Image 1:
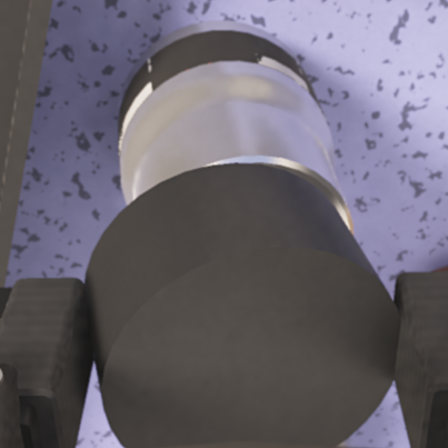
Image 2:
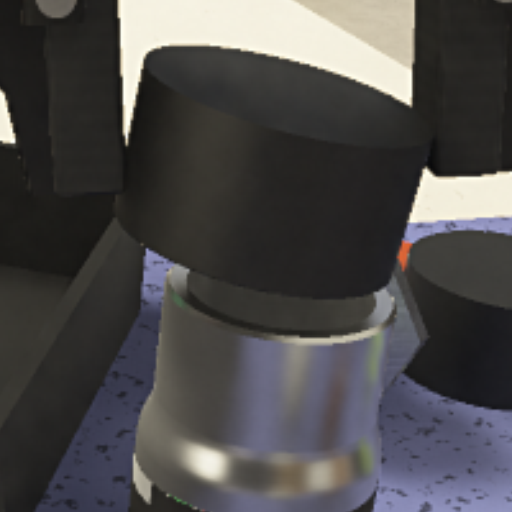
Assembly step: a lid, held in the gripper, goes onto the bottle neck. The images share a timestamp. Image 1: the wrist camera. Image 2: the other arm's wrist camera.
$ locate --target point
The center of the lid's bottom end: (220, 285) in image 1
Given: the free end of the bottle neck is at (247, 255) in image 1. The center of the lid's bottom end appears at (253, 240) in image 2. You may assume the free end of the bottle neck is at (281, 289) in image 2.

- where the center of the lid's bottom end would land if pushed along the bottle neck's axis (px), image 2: (247, 286)
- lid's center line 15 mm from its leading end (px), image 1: (248, 357)
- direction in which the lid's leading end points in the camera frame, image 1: [-0.22, -0.63, 0.74]

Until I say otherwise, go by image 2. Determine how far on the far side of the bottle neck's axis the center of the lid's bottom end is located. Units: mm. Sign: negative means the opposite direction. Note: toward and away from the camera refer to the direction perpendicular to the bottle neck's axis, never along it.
-1

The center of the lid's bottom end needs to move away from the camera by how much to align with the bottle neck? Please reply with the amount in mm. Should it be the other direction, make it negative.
1
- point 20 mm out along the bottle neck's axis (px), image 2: (303, 136)
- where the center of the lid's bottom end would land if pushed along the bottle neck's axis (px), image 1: (215, 257)

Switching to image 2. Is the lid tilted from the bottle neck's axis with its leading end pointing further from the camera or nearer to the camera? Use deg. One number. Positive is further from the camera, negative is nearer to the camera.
-3

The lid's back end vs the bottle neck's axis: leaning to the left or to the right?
right

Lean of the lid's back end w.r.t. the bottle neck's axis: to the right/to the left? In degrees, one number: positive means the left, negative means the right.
-6
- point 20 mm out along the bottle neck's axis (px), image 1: (268, 351)
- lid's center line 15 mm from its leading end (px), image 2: (282, 123)
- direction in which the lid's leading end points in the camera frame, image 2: [-0.23, 0.84, 0.49]
